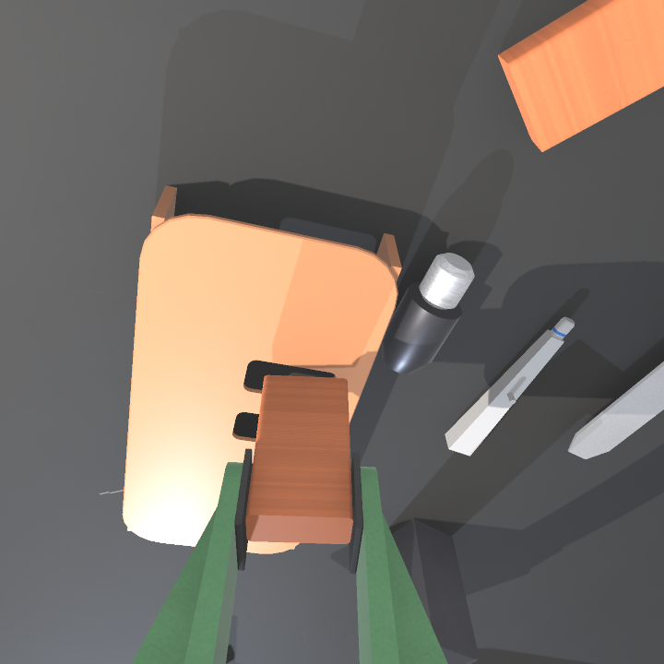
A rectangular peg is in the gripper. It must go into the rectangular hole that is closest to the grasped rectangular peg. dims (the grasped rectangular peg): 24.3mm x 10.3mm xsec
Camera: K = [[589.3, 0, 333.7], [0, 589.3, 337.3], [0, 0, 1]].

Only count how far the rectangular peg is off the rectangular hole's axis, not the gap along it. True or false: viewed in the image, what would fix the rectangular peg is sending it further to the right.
False
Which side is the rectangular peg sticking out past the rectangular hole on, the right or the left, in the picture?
right
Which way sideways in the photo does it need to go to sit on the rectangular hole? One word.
left
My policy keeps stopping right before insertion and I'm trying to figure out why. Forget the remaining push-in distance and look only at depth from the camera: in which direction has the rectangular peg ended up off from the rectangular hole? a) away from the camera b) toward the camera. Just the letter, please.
b
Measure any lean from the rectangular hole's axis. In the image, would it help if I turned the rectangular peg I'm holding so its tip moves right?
No
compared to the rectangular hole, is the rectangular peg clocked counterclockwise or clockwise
counterclockwise
